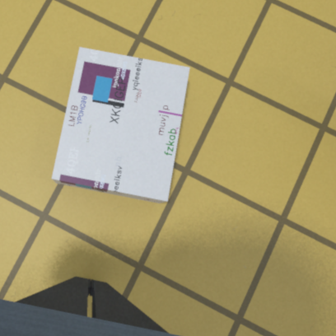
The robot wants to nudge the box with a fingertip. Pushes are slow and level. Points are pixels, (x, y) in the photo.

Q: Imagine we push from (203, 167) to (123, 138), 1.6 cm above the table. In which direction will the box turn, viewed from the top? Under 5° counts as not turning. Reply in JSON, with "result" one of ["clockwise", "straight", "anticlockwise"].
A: {"result": "clockwise"}
